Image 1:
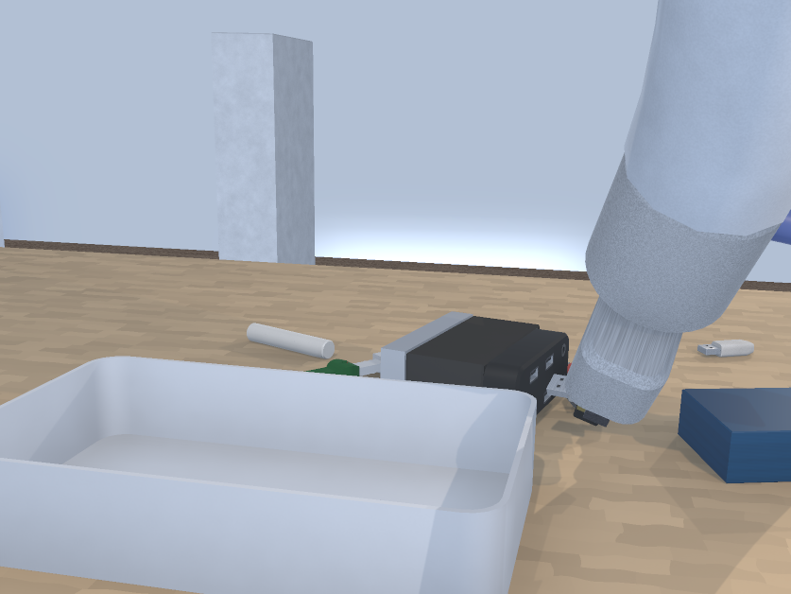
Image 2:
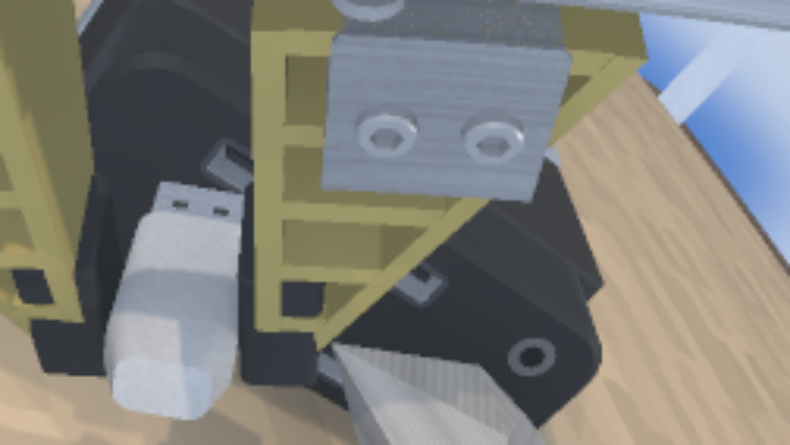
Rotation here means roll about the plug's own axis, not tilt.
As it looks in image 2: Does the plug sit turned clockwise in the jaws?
yes
